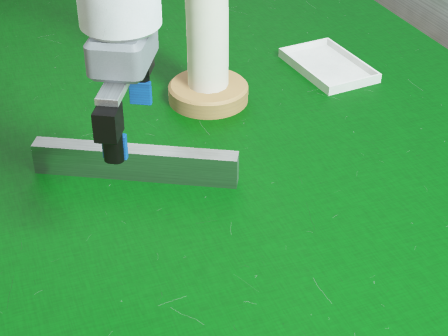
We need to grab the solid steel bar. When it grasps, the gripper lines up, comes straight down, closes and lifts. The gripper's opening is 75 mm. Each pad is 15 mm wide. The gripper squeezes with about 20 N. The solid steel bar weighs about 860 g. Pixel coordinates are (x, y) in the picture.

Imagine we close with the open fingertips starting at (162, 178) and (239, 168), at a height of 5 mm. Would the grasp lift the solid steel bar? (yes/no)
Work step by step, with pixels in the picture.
Way in: a finger hits the solid steel bar at (158, 151).
Answer: no
